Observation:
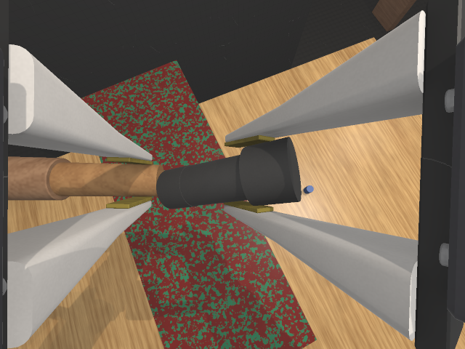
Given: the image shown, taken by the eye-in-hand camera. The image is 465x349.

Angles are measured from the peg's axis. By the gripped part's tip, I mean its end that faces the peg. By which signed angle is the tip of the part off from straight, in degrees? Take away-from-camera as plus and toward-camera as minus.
+32°

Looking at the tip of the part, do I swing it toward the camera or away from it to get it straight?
Toward

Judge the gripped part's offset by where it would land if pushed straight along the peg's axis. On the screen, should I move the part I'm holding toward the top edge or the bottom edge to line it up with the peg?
top

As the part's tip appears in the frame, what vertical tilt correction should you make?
Tip tilted up

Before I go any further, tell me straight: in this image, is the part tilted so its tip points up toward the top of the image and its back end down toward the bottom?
No
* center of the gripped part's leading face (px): [171, 189]
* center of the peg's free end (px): [160, 180]
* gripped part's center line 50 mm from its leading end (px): [230, 179]
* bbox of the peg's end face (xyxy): [156, 164, 164, 196]
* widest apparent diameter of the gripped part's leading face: 39 px
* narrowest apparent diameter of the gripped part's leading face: 28 px
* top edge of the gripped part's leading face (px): [169, 169]
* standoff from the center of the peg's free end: 8.0 mm
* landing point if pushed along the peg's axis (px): [160, 189]
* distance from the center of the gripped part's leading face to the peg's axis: 6.2 mm
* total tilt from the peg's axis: 33°
